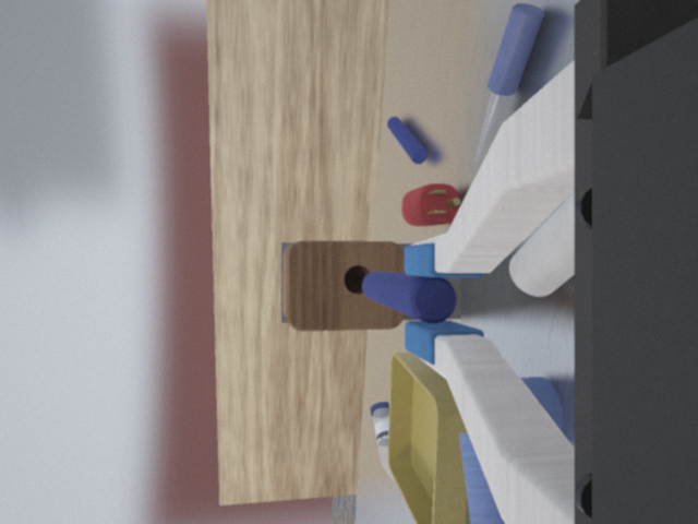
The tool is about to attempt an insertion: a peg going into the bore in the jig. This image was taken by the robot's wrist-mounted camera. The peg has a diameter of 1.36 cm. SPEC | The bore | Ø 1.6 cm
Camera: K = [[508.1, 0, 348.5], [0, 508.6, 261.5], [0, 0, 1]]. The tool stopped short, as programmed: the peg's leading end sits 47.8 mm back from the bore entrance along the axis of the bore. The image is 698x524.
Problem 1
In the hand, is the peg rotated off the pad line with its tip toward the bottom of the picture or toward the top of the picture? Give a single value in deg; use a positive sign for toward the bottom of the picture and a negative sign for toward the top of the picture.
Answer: 0
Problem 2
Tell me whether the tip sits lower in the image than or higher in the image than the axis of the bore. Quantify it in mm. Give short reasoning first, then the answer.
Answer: Tip at [376, 285], bore at [358, 279]
Gap along the axis ≈ 47.8 mm
Pushed straight in, it lands at [356, 281]
Its miss has a component of 2.0 px toward the bottom of the picture
Scale that way ≈ 1.81 px/mm
Offset = 2.0 / 1.81 = 1.1 mm
So: Lower, 1.1 mm
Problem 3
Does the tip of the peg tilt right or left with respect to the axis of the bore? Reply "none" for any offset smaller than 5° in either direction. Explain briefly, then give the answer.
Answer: Tip at [376, 285]
50 mm back along its center line: [400, 291]
If it were straight, that would be at [408, 292]
The difference has a component of 7.3 px left
At about 2.67 px/mm, that's 7.3 / 2.67 = 2.7 mm
Its rear end leans asin(2.7 / 50) = 3° that way, so its tip points right
So: none
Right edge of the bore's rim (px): [372, 279]
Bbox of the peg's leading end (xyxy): [364, 273, 388, 297]
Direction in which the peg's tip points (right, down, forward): [-0.12, 0.00, 0.99]
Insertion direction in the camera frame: [-0.18, 0.00, 0.98]
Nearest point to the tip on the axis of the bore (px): [378, 283]
